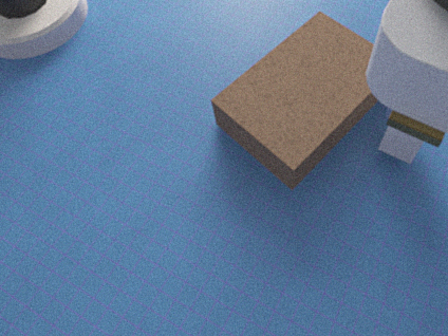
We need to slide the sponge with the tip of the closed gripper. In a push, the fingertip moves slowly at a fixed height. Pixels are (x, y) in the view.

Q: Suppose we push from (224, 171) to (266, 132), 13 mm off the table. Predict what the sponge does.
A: It slides along with almost no turn.
